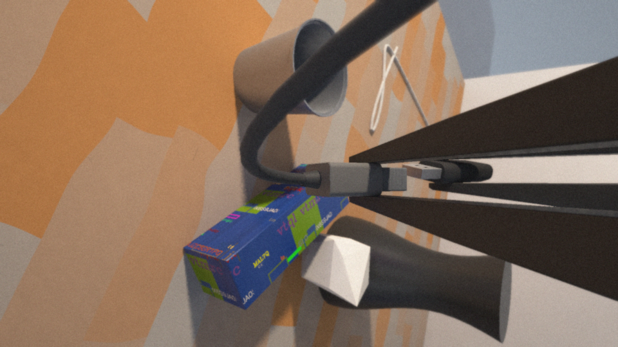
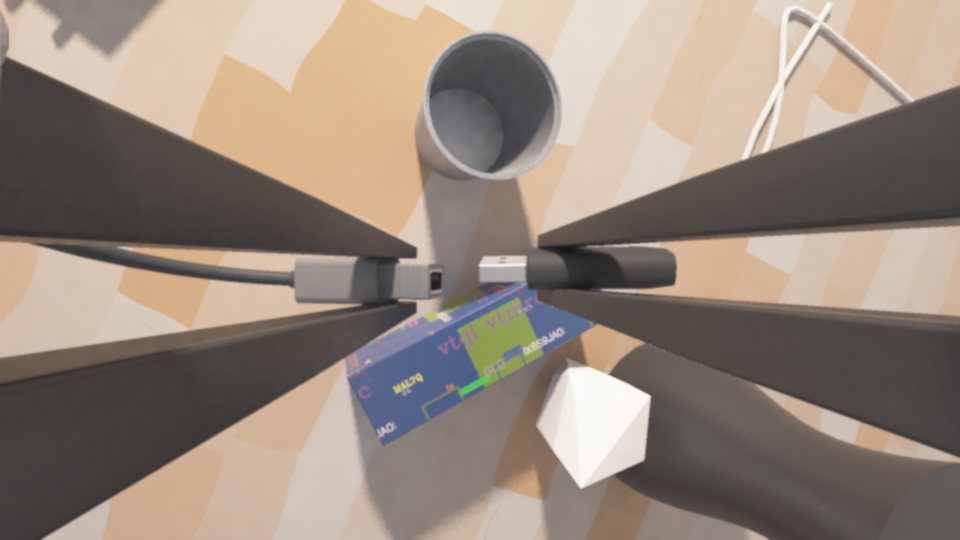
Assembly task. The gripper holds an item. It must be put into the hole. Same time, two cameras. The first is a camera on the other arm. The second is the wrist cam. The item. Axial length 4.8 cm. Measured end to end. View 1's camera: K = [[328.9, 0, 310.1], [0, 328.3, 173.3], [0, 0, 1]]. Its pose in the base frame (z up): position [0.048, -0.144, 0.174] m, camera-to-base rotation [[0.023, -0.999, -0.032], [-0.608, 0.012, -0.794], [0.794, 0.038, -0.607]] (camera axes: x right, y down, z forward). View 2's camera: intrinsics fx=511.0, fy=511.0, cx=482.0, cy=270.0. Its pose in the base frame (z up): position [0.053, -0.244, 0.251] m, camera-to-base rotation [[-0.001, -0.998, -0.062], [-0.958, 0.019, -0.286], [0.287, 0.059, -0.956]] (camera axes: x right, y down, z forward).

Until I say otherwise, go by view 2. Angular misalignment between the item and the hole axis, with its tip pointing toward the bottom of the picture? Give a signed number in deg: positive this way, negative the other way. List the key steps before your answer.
Tip at [481, 268]
30 mm back along its center line: [597, 267]
If it were straight, that would be at [597, 269]
The difference has a component of 2.4 px toward the top of the picture
At about 3.91 px/mm, that's 2.4 / 3.91 = 0.6 mm
Its tail end leans asin(0.6 / 30) = 1° that way, so its tip points toward the bottom of the picture
=> 1
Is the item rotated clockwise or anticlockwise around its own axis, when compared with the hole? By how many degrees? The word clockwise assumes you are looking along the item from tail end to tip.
12 degrees anticlockwise
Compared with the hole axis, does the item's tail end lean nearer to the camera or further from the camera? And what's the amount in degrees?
3 degrees further
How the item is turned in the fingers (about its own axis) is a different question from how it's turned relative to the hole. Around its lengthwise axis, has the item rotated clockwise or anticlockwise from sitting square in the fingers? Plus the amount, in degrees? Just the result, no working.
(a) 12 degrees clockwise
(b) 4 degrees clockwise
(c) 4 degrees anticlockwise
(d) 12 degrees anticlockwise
d
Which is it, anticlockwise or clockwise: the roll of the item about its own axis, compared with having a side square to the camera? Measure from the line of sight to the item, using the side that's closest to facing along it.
Anticlockwise
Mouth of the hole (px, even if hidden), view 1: [392, 179]
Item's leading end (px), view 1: [411, 171]
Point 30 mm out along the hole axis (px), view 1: [444, 179]
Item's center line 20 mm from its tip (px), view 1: [442, 171]
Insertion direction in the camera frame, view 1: [-0.89, -0.01, -0.45]
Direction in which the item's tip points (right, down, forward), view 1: [-0.87, 0.01, -0.50]
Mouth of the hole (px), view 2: [436, 281]
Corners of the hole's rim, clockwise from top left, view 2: [430, 272], [442, 271], [442, 289], [430, 291]
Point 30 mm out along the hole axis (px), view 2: [551, 282]
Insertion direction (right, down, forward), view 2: [-0.99, -0.01, 0.16]
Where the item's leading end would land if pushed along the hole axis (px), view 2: [438, 268]
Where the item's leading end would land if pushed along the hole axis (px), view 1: [390, 171]
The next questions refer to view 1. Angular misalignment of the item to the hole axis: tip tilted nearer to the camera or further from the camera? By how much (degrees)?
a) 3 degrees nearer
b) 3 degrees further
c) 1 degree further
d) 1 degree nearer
a
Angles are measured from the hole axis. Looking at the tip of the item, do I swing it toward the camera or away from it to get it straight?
Away
